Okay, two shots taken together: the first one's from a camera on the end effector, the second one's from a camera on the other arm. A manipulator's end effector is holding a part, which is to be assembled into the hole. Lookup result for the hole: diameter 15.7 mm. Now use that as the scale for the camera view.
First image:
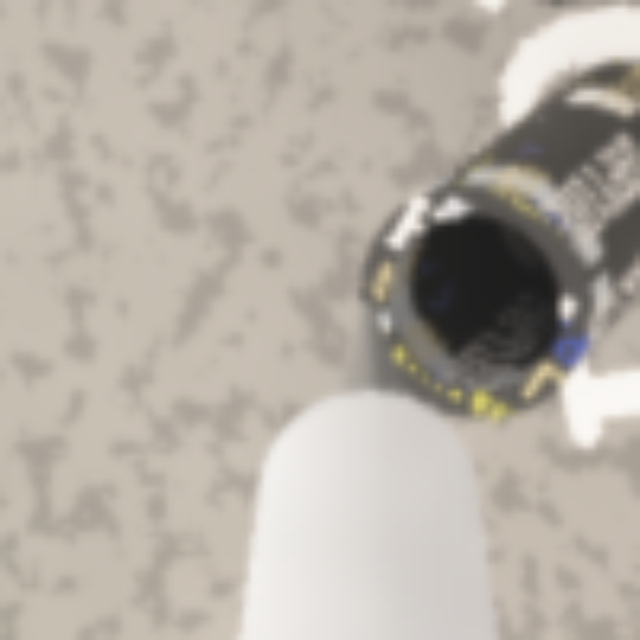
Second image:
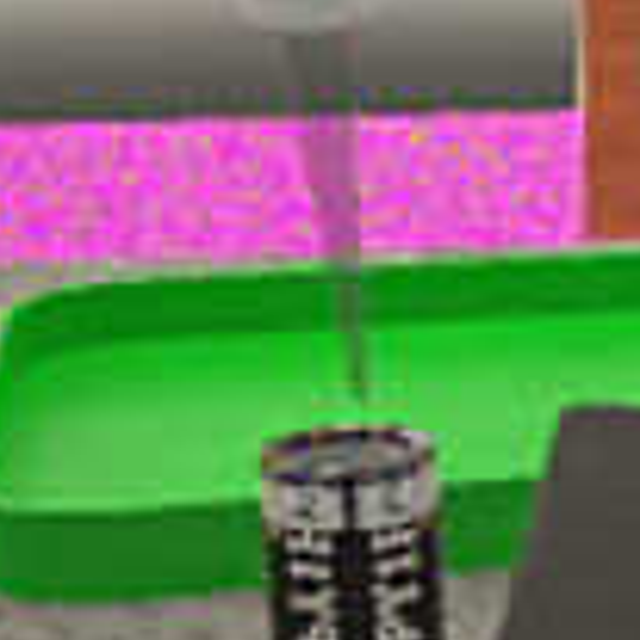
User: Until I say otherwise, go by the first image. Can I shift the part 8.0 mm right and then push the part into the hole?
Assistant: Not yet. Tilt the part's tail end 18° left and 2° down in the image, pivoting on its tip. Then make that move, and slide it straight in.
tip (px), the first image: (369, 312)
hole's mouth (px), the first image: (473, 304)
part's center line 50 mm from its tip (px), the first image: (369, 487)
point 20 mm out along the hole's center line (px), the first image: (402, 371)
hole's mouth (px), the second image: (346, 449)
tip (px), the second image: (360, 398)
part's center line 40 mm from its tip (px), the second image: (323, 101)
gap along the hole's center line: 3.9 mm
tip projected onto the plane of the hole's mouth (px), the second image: (361, 428)
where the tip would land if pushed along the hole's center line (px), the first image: (383, 300)
